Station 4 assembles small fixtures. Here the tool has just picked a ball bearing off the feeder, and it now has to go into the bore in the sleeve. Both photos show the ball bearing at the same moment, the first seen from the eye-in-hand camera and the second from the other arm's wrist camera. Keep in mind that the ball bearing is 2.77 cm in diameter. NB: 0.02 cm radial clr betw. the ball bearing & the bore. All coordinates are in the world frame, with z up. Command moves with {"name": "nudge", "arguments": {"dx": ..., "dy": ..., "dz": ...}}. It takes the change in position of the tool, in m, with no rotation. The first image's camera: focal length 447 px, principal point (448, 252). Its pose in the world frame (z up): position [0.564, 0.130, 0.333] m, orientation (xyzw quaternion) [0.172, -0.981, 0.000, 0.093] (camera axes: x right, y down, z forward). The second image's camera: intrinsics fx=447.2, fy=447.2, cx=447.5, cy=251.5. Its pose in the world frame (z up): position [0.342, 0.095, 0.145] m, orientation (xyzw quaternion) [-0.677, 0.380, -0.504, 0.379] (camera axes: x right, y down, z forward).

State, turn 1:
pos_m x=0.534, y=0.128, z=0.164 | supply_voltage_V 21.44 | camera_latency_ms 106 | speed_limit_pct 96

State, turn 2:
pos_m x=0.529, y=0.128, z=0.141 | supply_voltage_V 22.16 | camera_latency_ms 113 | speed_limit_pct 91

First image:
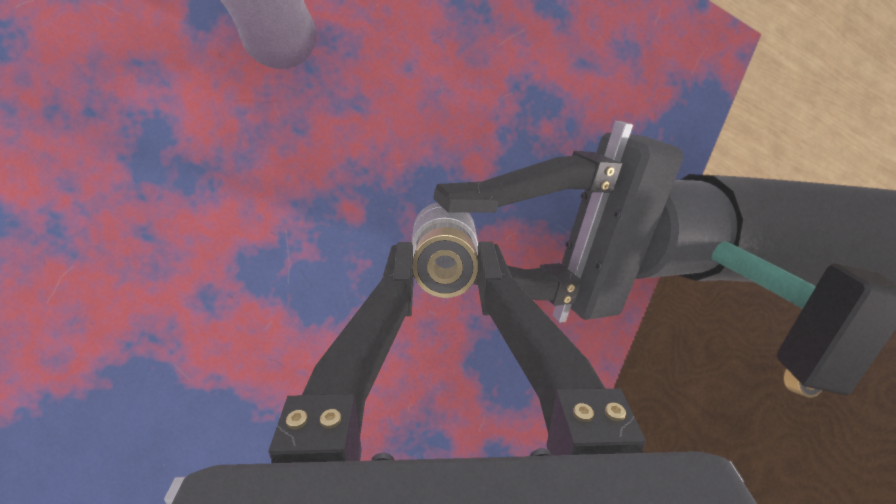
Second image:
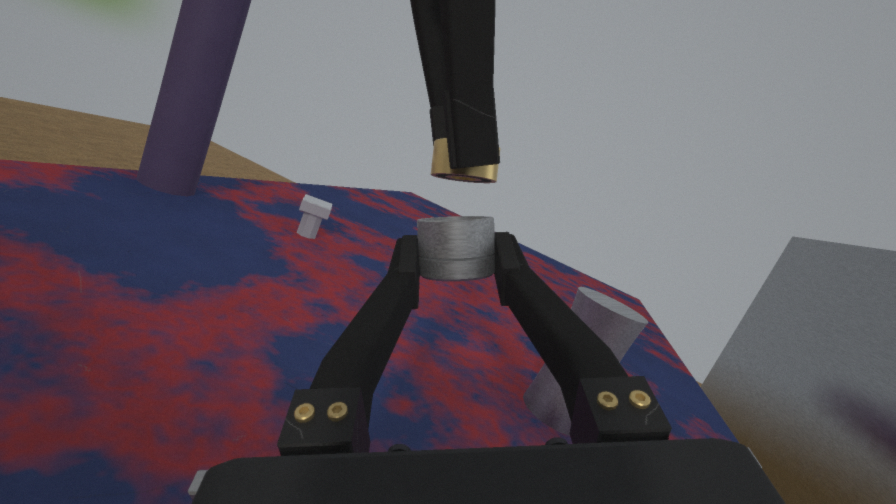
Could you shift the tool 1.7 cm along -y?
{"name": "nudge", "arguments": {"dx": 0.000, "dy": -0.017, "dz": 0.000}}
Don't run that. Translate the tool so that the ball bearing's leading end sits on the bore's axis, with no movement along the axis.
{"name": "nudge", "arguments": {"dx": -0.001, "dy": 0.003, "dz": -0.002}}
